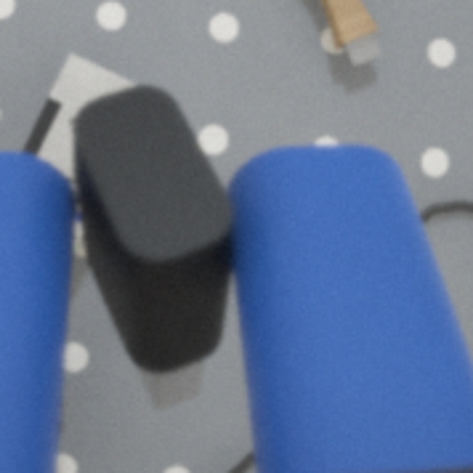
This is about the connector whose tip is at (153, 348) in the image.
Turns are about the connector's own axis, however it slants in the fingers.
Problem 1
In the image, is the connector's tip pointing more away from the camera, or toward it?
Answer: Away
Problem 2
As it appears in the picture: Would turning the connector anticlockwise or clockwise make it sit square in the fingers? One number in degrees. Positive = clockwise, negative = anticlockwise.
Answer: 22
